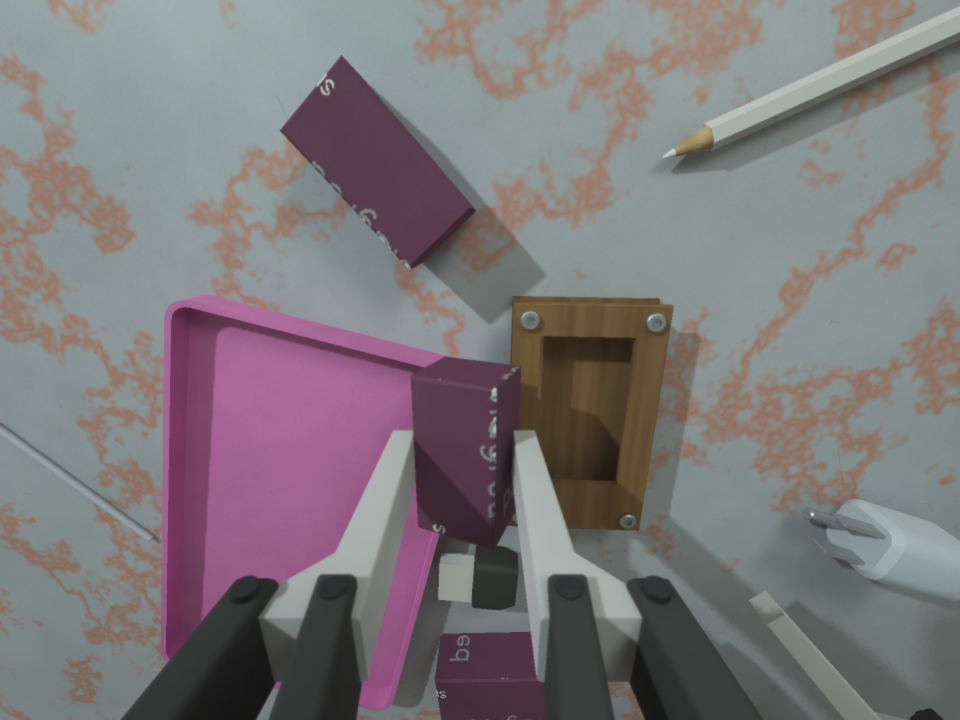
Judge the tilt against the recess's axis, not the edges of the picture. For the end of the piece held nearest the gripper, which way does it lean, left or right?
left

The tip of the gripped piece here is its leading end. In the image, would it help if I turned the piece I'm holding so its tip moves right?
No

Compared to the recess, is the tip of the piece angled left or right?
Right.

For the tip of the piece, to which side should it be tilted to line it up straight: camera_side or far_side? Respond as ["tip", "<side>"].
["tip", "camera_side"]

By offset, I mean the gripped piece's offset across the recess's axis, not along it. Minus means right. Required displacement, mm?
-35 mm
